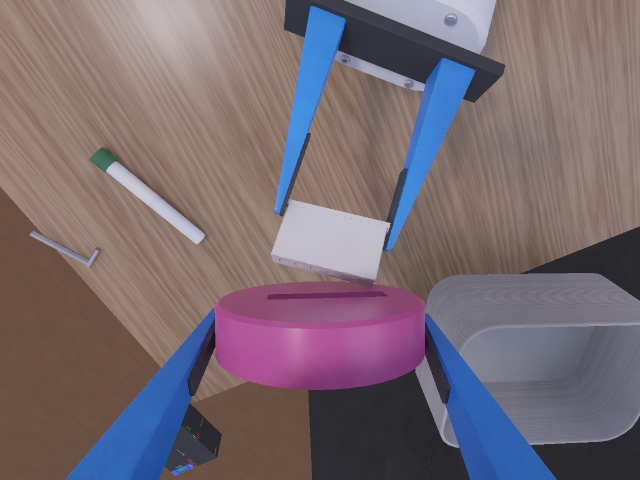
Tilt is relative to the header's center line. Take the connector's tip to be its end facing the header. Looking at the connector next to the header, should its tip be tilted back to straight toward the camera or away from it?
Its tip should be tilted back away from the camera.
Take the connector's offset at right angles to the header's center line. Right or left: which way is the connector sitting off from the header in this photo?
left
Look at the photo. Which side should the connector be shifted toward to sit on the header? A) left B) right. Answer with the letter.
B
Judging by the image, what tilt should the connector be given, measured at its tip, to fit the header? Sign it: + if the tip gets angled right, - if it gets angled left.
15°
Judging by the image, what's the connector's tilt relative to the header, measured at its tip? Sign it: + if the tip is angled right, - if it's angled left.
-15°
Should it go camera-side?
Yes.
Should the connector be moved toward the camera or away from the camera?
toward the camera
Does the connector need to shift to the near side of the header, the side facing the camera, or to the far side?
near
